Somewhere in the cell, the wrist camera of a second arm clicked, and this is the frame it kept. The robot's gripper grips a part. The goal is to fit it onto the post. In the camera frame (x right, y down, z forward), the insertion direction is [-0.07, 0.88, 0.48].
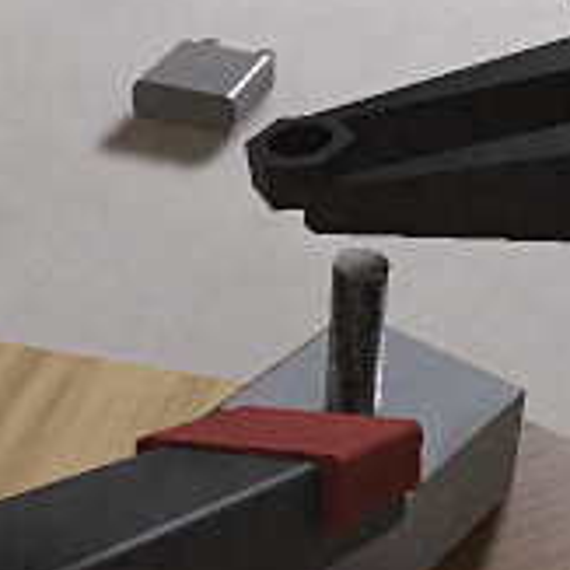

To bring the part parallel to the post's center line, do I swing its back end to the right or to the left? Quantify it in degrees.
Right, 11°
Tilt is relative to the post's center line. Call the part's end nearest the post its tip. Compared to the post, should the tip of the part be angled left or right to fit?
Left.
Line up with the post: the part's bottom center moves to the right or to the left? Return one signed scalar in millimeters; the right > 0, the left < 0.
9.8
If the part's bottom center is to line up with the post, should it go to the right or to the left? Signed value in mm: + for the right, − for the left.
9.8
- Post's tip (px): x=361, y=261
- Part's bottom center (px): x=307, y=184
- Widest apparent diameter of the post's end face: 56 px
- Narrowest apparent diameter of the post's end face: 30 px
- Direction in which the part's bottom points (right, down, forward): [0.12, 0.85, 0.51]
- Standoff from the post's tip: 15.3 mm
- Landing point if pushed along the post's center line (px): x=303, y=262
